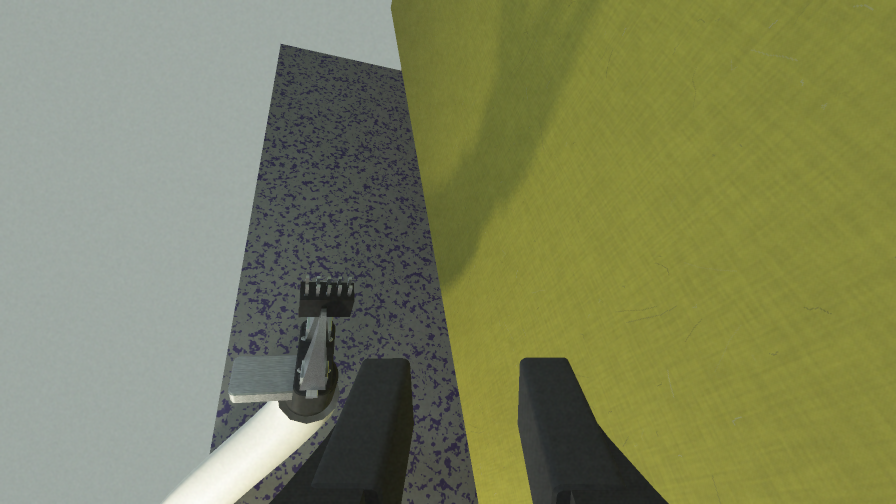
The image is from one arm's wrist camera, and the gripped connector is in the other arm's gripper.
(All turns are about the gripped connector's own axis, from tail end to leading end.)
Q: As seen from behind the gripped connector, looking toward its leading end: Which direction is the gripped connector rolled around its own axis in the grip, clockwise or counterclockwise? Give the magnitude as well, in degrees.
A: 4° clockwise
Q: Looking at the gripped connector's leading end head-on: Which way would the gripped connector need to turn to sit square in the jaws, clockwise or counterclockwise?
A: Clockwise
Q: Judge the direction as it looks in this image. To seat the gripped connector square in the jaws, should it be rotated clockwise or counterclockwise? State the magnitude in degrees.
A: 4° clockwise
